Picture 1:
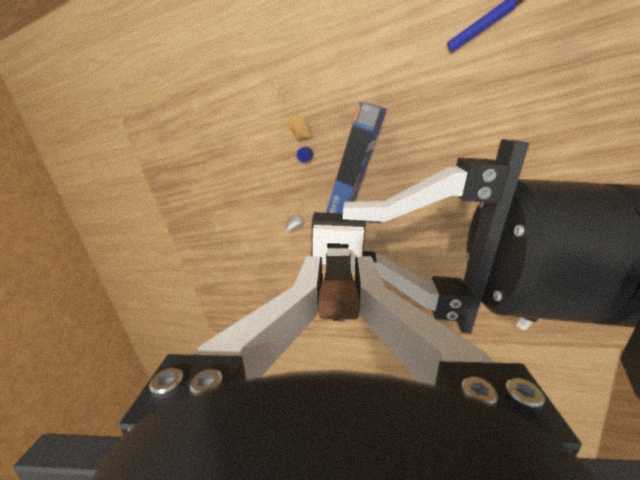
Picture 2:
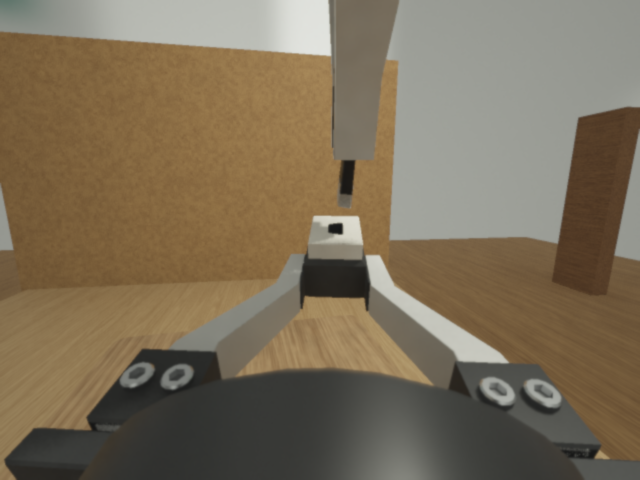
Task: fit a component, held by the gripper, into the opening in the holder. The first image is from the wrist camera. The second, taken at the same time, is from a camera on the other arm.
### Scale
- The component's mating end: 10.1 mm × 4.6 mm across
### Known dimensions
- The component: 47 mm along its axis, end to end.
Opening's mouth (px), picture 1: [337, 248]
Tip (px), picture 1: [338, 252]
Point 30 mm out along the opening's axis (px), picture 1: [337, 280]
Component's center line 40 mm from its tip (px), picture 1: [338, 298]
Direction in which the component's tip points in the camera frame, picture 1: [0.05, -0.34, 0.94]
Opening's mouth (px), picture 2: [335, 228]
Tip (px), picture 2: [343, 203]
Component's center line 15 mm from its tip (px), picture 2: [347, 162]
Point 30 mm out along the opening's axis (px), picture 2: [337, 147]
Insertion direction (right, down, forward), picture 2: [0.01, 0.89, 0.46]
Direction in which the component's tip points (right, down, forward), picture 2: [-0.06, 0.88, 0.47]
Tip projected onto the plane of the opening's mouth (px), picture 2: [342, 228]
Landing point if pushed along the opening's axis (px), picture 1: [338, 243]
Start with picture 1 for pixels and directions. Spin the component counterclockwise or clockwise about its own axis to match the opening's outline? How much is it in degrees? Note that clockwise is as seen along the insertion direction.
Clockwise, 3 deg
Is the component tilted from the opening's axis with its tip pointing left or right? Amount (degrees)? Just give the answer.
0 deg
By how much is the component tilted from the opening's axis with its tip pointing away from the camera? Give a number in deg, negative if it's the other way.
4
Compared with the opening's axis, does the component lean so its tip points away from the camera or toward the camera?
Away
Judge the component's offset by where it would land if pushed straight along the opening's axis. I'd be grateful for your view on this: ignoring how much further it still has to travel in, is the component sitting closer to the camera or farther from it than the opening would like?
closer
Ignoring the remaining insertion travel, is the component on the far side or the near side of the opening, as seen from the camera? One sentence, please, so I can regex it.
It is on the near side.
